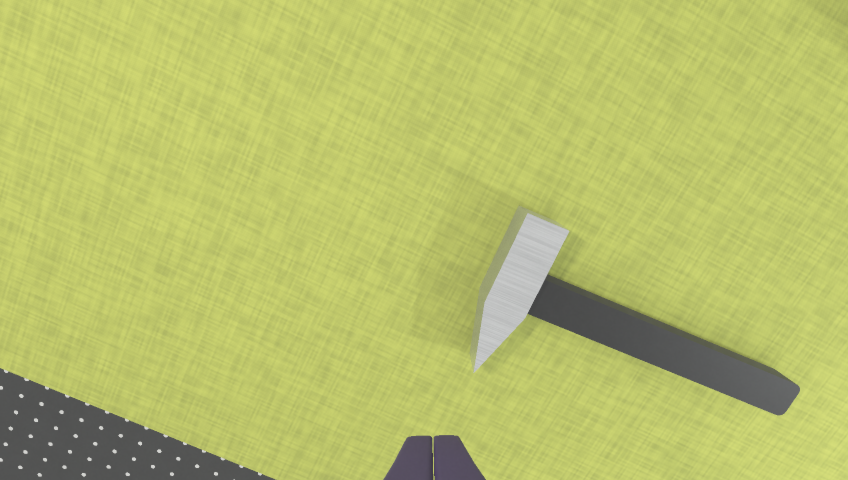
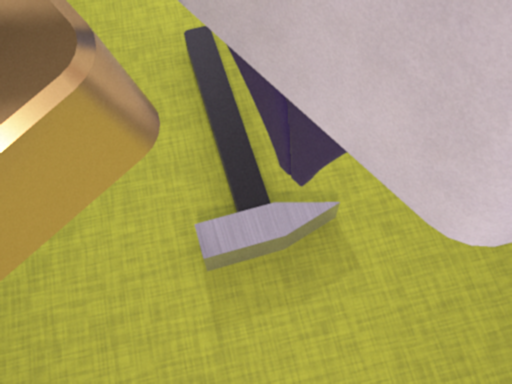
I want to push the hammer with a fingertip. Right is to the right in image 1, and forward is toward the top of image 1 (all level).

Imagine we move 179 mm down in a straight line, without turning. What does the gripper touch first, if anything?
Nothing
